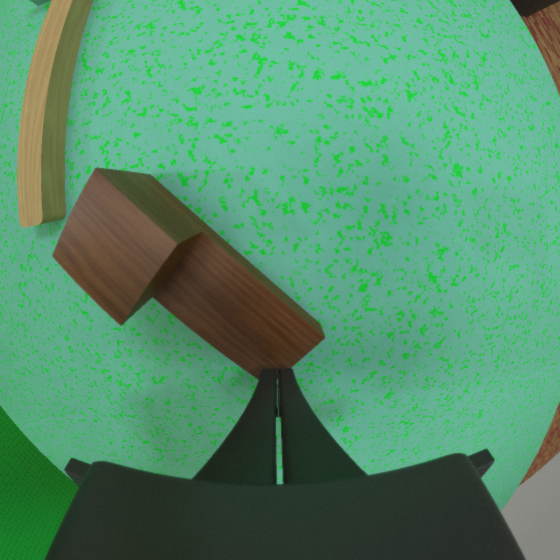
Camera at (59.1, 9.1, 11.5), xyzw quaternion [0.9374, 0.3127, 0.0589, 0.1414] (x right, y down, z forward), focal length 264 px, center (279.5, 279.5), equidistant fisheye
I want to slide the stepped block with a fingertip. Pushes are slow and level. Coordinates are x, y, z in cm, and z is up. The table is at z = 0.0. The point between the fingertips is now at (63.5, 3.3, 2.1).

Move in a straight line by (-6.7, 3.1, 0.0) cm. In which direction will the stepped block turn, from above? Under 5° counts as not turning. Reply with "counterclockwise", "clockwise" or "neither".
counterclockwise

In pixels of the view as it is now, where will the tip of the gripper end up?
(182, 223)

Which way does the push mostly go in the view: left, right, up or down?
up

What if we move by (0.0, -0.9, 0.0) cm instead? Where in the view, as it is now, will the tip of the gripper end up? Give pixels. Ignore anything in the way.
(265, 385)
